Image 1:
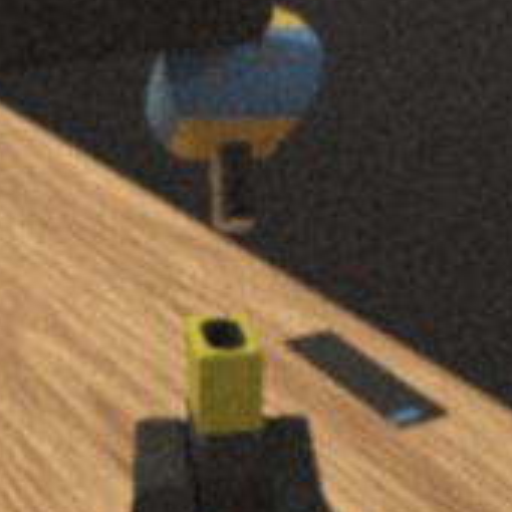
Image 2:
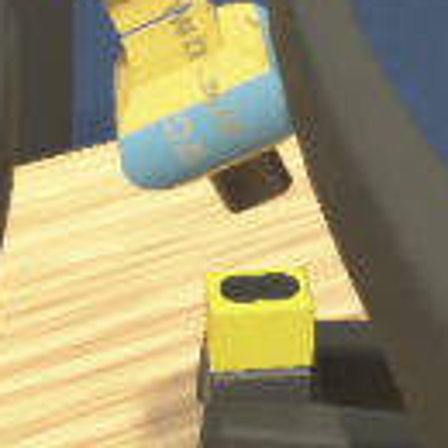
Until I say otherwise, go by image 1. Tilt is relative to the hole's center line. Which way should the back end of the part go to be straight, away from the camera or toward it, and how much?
Toward the camera, 25 degrees.
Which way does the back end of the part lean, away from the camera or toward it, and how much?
Away from the camera, 25 degrees.
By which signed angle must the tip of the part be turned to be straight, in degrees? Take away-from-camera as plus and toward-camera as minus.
+25°
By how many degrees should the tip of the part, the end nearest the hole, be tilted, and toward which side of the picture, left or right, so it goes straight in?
2° to the left
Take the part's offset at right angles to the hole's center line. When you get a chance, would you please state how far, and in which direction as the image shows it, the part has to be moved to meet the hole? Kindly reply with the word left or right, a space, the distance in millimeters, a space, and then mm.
left 1.5 mm
